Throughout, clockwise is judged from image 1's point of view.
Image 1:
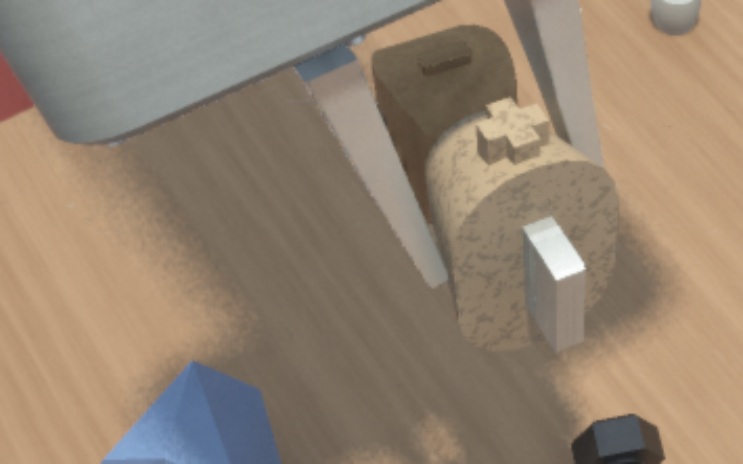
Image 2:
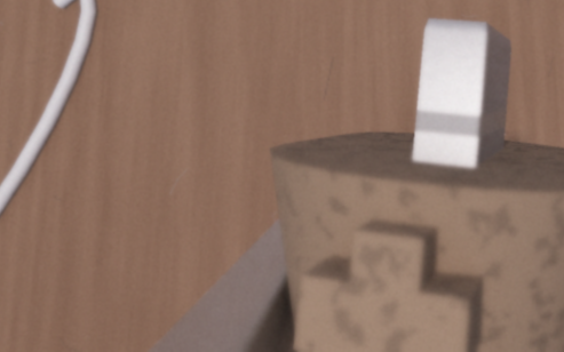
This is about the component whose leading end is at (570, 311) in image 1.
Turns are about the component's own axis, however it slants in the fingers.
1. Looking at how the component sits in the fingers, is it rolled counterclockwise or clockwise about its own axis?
Clockwise
